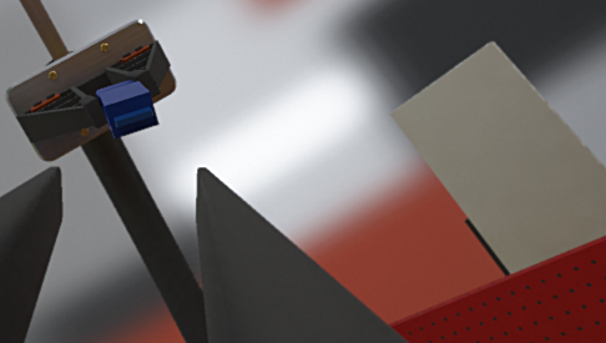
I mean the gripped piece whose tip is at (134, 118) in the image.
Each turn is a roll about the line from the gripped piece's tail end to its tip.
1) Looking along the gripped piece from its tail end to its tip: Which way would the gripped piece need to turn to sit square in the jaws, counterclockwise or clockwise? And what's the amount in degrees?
clockwise, 11°
